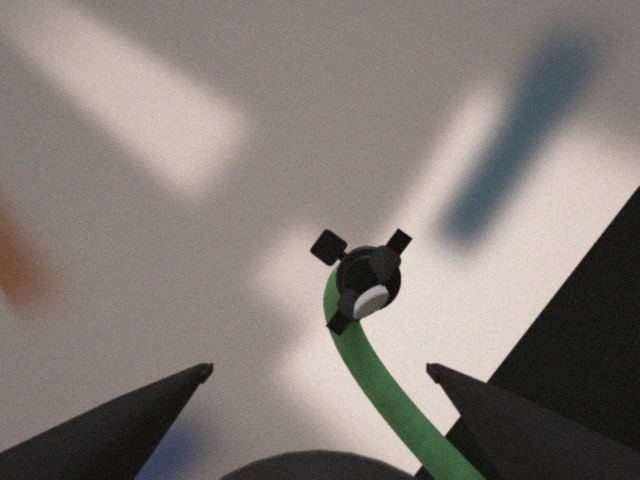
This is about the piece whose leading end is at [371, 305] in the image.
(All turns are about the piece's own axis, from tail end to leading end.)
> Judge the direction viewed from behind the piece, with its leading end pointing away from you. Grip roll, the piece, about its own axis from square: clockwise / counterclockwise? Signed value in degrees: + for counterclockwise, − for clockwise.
17.6
